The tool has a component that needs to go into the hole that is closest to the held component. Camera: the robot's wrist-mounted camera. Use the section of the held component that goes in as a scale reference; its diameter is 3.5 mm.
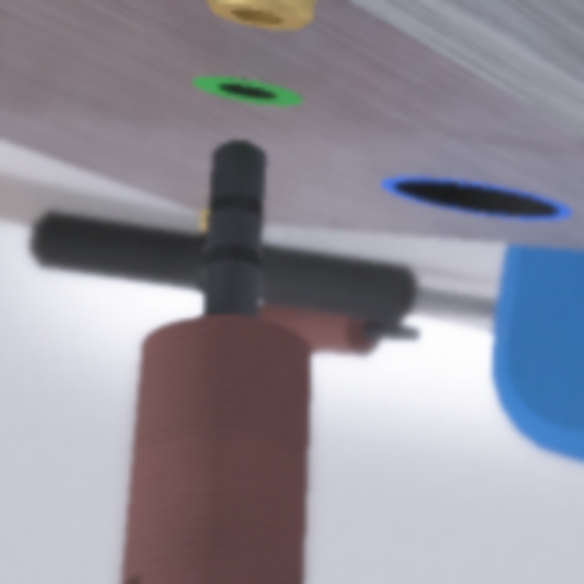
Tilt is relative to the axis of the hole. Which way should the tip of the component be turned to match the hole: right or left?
Right
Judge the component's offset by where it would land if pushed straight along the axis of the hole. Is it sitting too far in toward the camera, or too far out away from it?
Too far out away from it
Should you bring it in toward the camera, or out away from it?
In toward the camera
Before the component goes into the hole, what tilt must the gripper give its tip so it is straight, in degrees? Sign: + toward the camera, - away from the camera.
+20.7°
